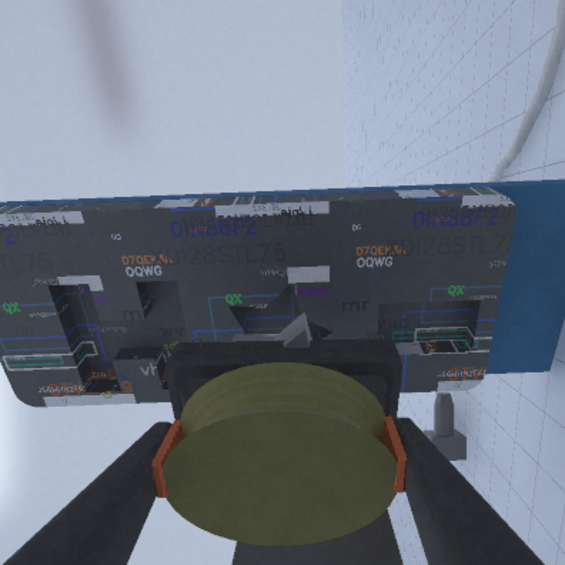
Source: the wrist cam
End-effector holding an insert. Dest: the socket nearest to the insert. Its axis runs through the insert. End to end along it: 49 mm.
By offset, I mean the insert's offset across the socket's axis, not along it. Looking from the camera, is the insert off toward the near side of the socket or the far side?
Near side
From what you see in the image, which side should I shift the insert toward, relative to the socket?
The left
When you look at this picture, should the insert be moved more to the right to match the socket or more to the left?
left
